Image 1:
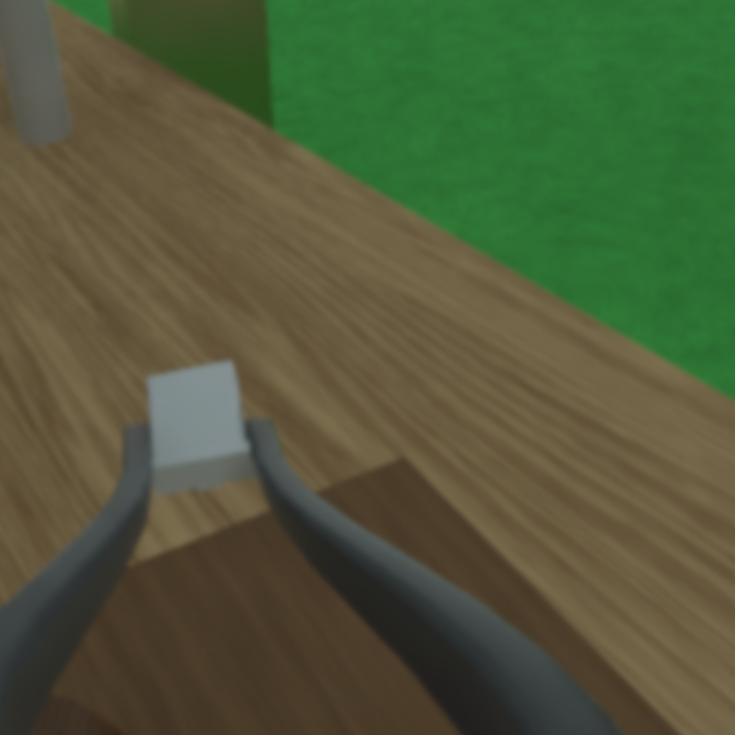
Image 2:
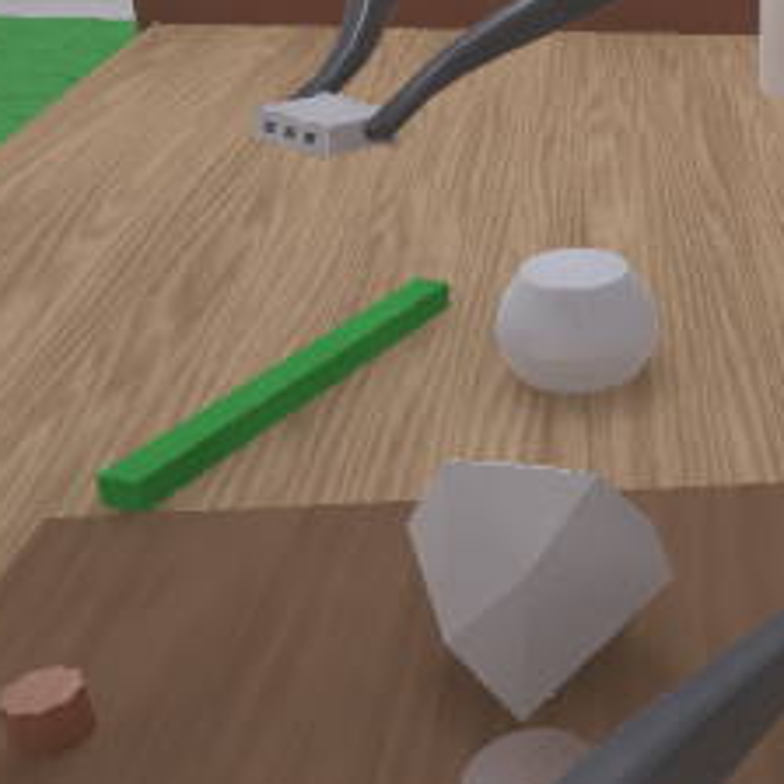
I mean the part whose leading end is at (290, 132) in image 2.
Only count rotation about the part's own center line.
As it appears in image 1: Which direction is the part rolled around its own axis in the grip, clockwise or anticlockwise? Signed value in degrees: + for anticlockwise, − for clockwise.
12
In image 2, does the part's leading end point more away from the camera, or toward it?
Toward
